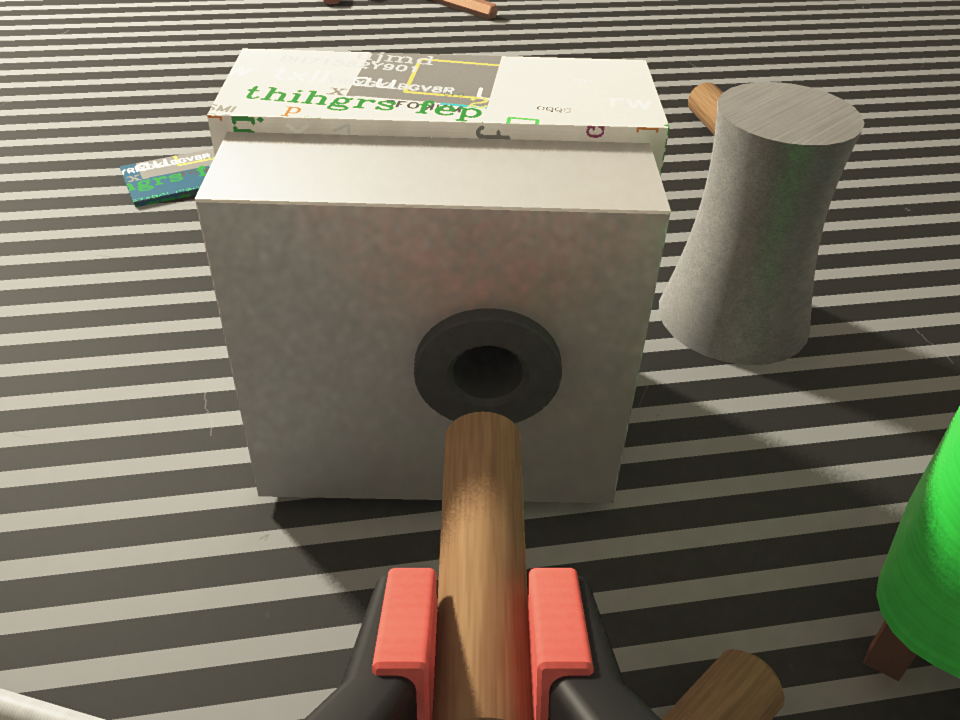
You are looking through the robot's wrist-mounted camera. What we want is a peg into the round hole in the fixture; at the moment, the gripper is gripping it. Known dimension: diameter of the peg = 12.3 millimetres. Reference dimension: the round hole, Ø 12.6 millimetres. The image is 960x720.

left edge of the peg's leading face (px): (453, 433)
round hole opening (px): (487, 376)
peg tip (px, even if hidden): (482, 432)
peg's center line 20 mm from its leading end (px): (482, 531)
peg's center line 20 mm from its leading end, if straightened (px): (482, 531)
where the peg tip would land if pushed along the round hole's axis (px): (482, 377)
